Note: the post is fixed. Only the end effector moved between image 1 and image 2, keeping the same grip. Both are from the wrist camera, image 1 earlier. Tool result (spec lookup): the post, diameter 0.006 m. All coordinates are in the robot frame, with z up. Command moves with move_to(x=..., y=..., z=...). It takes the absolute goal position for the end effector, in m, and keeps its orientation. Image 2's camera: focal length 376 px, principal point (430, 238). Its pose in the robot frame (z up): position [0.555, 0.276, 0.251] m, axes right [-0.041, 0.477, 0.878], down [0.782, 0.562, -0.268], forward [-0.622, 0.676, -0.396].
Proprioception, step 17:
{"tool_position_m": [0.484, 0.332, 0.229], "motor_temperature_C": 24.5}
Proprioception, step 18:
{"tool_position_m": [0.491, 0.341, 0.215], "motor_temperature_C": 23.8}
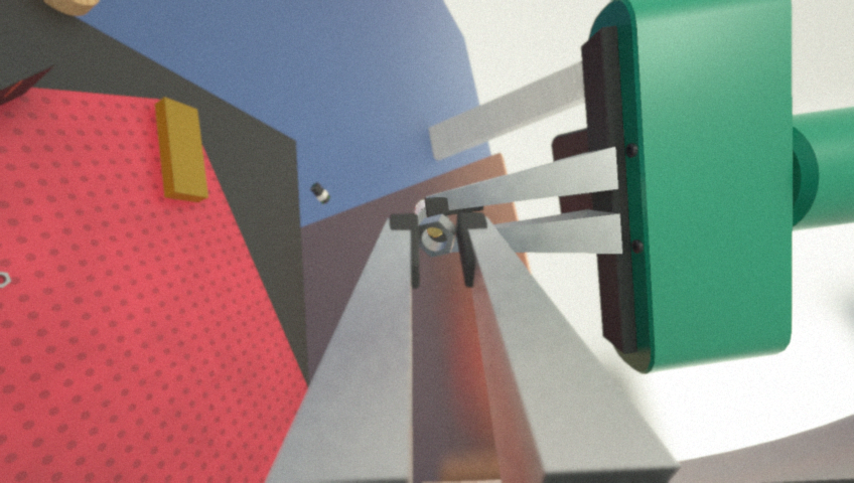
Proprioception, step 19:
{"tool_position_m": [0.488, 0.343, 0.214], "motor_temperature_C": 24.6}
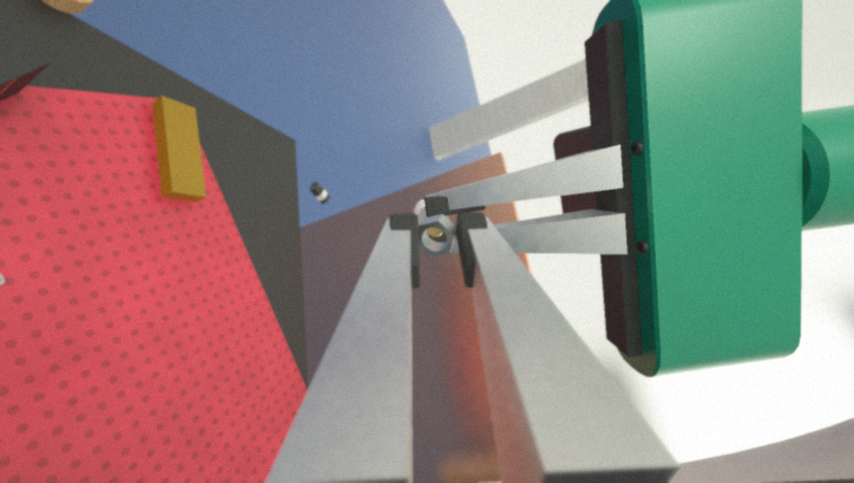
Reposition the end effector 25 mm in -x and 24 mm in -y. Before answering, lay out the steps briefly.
Now at [0.488, 0.343, 0.214]
Move by [-0.025, -0.024, 0.000]
x: 0.488 - 0.025 = 0.463
y: 0.343 - 0.024 = 0.319
z: 0.214 + 0.000 = 0.214
=> move_to(x=0.463, y=0.319, z=0.214)
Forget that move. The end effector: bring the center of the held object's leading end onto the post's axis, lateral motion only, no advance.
move_to(x=0.489, y=0.344, z=0.214)
